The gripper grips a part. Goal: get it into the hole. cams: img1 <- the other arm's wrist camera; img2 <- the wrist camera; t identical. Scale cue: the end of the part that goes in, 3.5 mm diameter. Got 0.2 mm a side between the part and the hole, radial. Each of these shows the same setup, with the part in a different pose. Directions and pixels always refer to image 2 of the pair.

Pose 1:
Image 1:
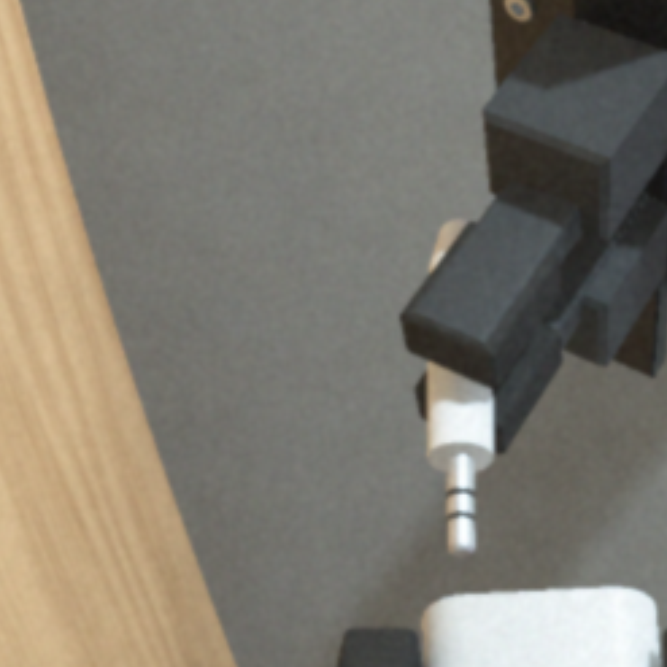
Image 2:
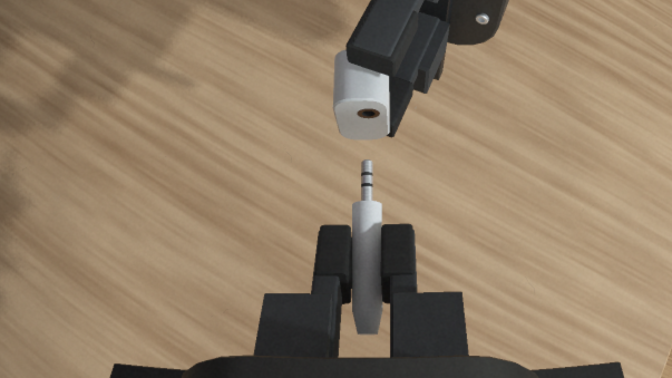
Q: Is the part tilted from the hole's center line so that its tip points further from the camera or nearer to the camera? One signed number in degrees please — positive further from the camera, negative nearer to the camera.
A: 0

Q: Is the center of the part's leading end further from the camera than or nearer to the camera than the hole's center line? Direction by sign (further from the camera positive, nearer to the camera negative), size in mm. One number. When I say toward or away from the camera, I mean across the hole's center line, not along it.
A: 15.4

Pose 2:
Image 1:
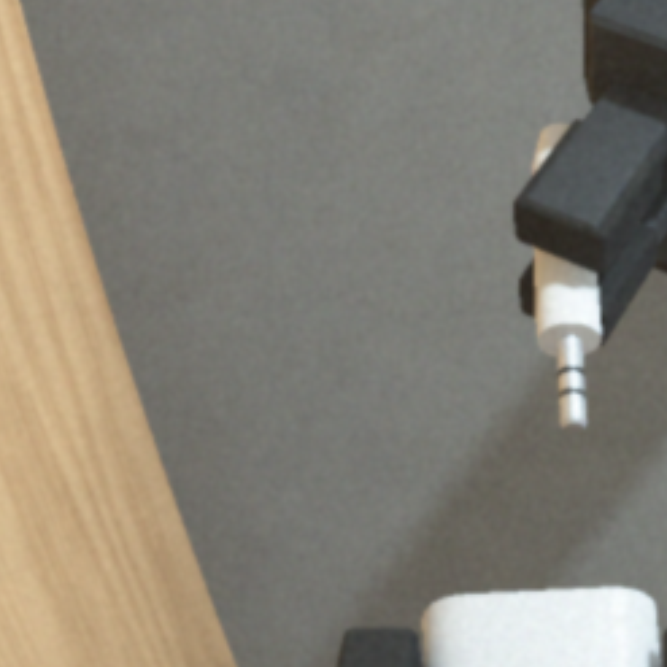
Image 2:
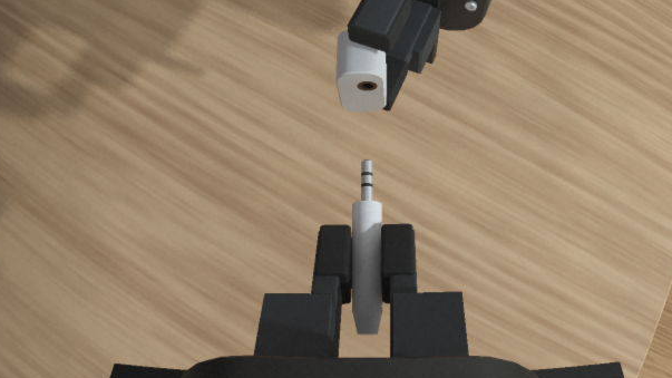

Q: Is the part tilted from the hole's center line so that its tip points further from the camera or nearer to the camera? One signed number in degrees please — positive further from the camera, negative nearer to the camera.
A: 0

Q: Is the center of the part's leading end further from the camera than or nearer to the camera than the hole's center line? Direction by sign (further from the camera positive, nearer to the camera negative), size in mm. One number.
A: 0.0

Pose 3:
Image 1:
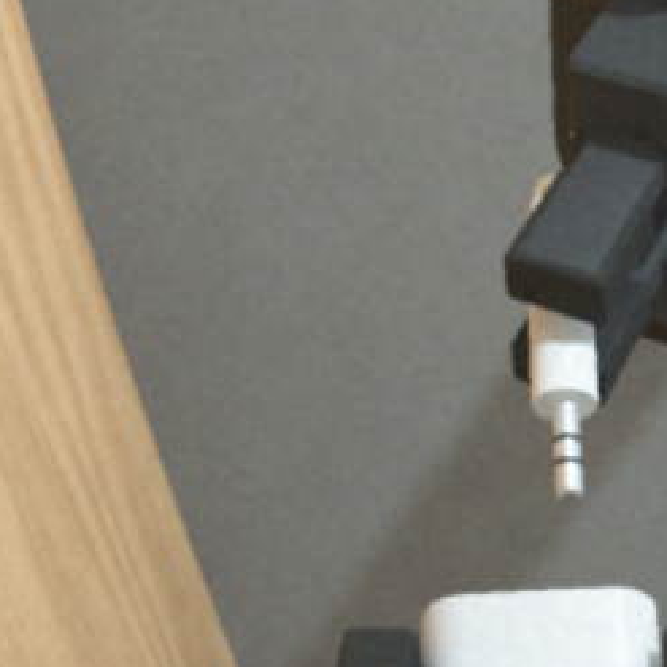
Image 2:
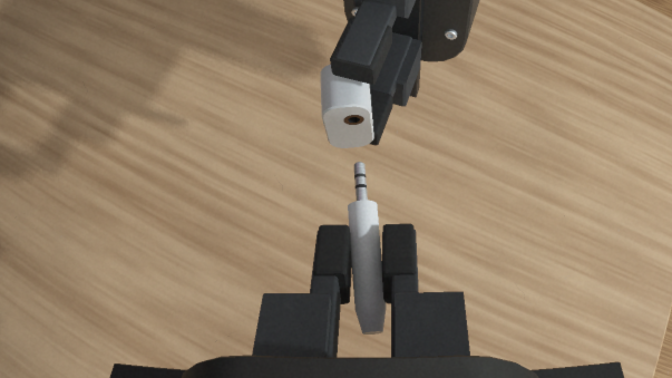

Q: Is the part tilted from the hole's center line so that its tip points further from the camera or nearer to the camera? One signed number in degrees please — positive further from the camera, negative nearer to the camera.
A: 0

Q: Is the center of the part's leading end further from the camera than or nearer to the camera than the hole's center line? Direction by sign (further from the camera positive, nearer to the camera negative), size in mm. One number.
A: 1.0
